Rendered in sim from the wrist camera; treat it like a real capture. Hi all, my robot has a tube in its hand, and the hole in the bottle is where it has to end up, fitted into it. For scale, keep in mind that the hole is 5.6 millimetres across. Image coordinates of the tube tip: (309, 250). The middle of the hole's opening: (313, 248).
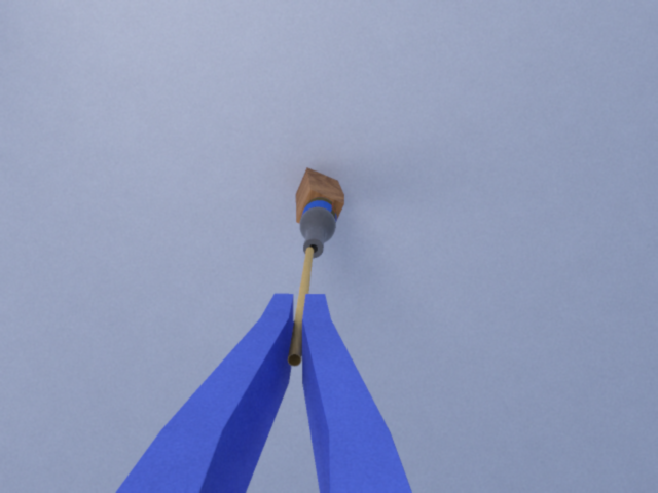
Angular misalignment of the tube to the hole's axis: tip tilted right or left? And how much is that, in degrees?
left, 1.1 degrees
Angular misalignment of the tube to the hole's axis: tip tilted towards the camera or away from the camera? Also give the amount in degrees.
away, 3.3 degrees
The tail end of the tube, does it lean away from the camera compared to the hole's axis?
no
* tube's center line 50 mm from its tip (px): (306, 276)
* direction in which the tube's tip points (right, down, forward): [-0.01, -0.24, 0.97]
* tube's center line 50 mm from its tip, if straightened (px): (303, 281)
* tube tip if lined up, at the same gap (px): (312, 253)
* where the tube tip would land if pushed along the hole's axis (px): (310, 245)
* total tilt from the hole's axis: 3.5 degrees
